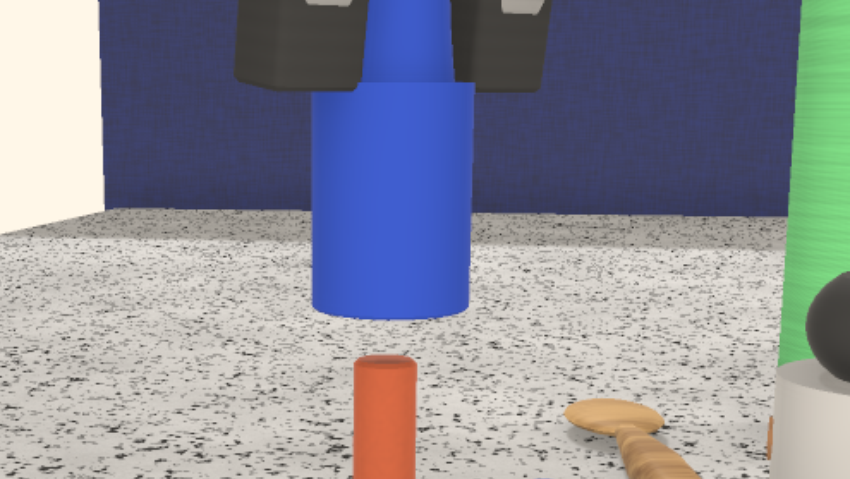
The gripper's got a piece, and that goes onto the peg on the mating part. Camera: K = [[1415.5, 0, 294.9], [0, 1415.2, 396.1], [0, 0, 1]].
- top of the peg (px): [385, 359]
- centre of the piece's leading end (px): [389, 307]
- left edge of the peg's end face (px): [358, 358]
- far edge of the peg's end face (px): [385, 354]
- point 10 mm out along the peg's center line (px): [386, 260]
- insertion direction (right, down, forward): [0.00, 0.98, 0.20]
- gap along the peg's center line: 5.4 mm
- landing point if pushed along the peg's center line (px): [389, 361]
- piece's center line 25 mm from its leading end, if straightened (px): [392, 49]
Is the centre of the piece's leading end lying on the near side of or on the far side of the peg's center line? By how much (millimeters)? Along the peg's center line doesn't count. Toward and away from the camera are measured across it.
near side, 1.3 mm
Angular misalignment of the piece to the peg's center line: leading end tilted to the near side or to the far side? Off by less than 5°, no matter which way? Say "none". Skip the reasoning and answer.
none
